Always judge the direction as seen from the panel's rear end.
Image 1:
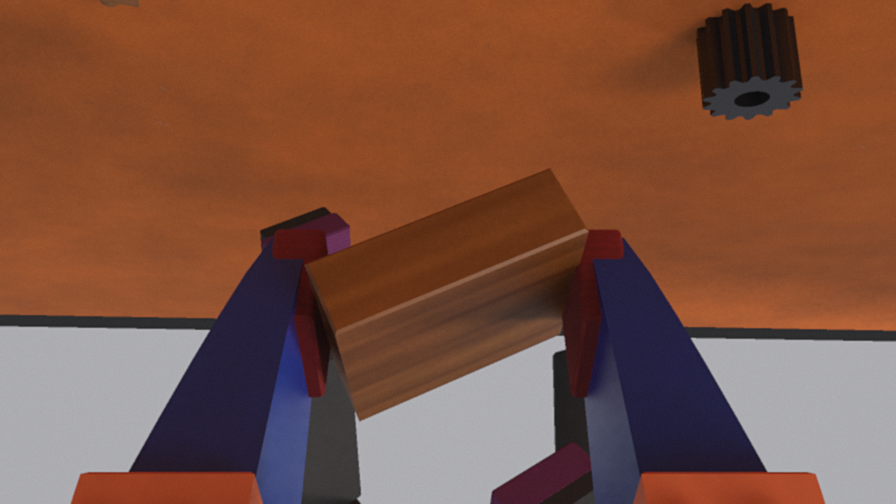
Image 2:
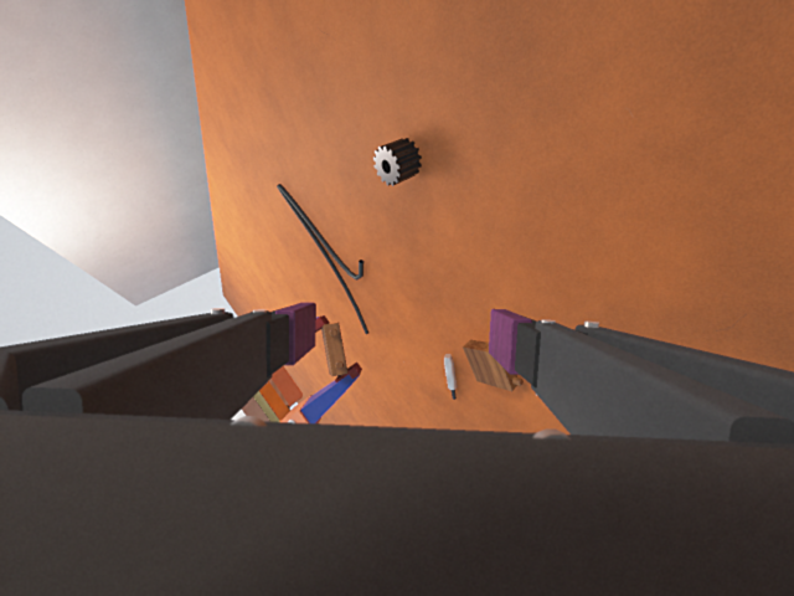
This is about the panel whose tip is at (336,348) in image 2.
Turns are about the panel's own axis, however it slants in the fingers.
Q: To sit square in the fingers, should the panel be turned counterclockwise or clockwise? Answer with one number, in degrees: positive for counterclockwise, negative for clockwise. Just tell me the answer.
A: -25
